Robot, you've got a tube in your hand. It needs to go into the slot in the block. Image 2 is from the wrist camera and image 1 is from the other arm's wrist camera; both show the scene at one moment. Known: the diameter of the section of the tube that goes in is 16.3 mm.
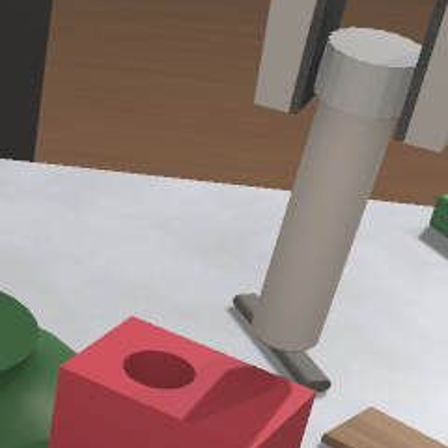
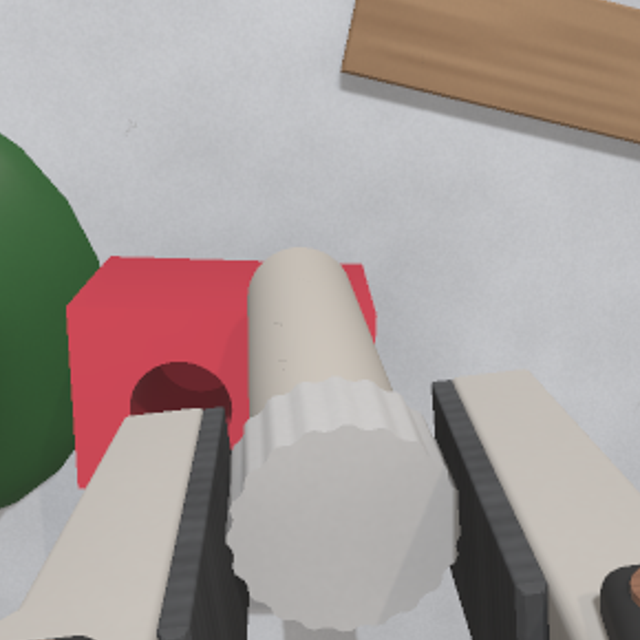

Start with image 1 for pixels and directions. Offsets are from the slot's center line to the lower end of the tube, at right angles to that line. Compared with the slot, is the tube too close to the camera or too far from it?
Too far

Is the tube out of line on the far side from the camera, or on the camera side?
On the far side from the camera, 14.0 mm.

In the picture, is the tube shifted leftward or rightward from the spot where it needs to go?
It's shifted rightward.

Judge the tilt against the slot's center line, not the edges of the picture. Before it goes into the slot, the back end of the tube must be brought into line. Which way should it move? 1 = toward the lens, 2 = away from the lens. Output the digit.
2

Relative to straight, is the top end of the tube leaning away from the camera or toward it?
It leans 2 degrees toward the camera.

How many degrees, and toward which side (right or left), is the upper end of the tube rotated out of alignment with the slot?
3° to the right

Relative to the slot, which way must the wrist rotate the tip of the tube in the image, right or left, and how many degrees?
Right, 3 degrees
